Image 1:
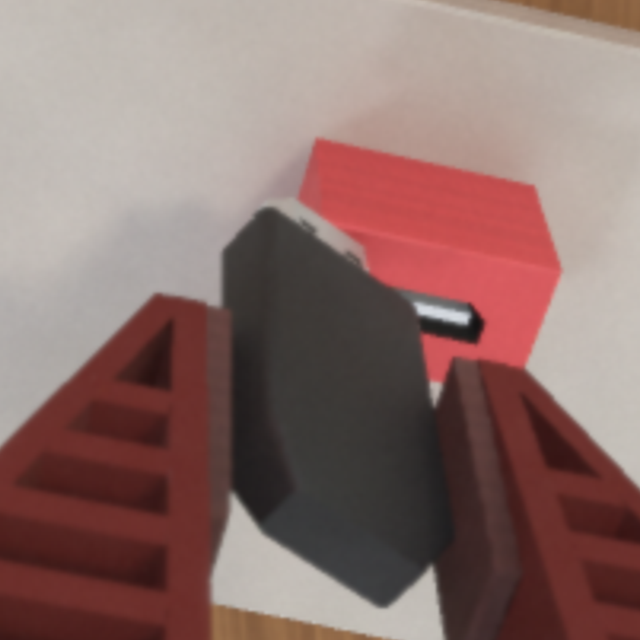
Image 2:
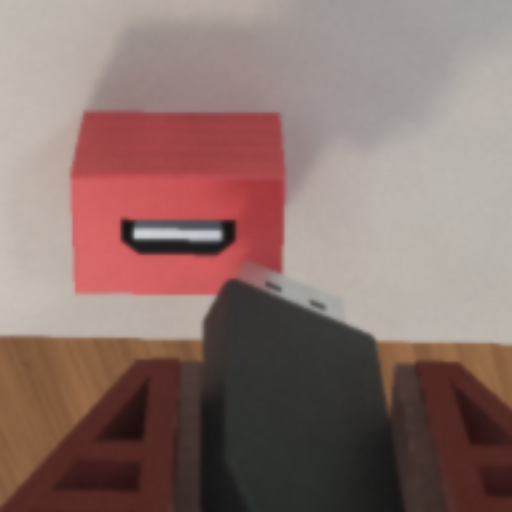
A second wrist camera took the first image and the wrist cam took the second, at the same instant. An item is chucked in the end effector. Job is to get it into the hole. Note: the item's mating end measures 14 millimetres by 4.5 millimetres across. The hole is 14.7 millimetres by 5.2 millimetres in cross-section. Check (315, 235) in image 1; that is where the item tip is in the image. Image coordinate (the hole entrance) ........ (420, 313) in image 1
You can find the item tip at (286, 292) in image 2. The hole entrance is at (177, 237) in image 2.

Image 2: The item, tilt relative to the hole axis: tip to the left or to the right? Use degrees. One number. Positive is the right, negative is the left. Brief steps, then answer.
Tip at (286, 292)
30 mm back along its center line: (297, 433)
If it were straight, that would be at (297, 433)
The difference has a component of 0.1 px to the left
At about 9.14 px/mm, that's 0.1 / 9.14 = 0.0 mm
Its tail end leans asin(0.0 / 30) = 0° that way
Answer: 0
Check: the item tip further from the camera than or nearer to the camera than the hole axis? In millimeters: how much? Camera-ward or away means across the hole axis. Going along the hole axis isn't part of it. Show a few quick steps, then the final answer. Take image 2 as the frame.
Image 2: tip at (286, 292), hole at (177, 237)
Image 1: tip at (315, 235), hole at (420, 313)
Let g be the gap along the axis, d the offset away from image 2's camera, and s the offset to the right in image 2
s ≈ 13.8 mm
In image 2 it looks 6.2 mm out along the axis: 0.48 g + 0.87 d - 0.07 s = 6.2
In image 1 it looks -9.9 mm out along the axis: 0.55 g - 0.76 d - 0.33 s = -9.9
Solving: g = 0.9 mm, d = 7.7 mm
Answer: 7.7 mm further
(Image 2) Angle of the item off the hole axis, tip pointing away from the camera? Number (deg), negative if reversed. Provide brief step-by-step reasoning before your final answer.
Tip at (286, 292)
30 mm back along its center line: (297, 433)
If it were straight, that would be at (297, 433)
The difference has a component of 0.2 px further from the camera
At about 7.44 px/mm, that's 0.2 / 7.44 = 0.0 mm
Its tail end leans asin(0.0 / 30) = 0° that way
Answer: 0
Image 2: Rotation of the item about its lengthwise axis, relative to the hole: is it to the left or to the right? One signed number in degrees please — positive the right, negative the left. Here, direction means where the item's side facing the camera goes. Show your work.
Across its tip, its midline runs from (237, 271) to (334, 312)
Matched to the hole, that would run from (231, 291) to (340, 293)
So it's rolled about 25° to the right
Answer: 25
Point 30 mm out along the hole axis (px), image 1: (451, 487)
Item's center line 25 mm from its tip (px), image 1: (327, 370)
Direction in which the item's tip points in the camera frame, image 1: [0.04, -0.43, 0.90]
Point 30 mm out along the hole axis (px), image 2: (170, 371)
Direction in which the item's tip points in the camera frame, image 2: [0.04, -0.43, 0.90]
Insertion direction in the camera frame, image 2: [0.04, -0.43, 0.90]
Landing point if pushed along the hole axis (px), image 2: (285, 288)
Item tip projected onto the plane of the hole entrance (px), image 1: (315, 231)
